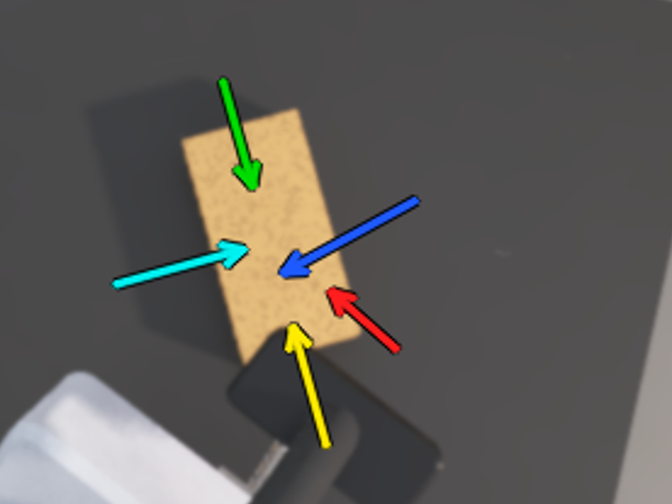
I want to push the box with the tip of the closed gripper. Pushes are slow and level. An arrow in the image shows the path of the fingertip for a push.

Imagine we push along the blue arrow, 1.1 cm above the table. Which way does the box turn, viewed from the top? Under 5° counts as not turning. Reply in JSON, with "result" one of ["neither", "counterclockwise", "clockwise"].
{"result": "clockwise"}

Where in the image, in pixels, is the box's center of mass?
(269, 239)

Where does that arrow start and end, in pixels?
From (415, 200) to (284, 272)
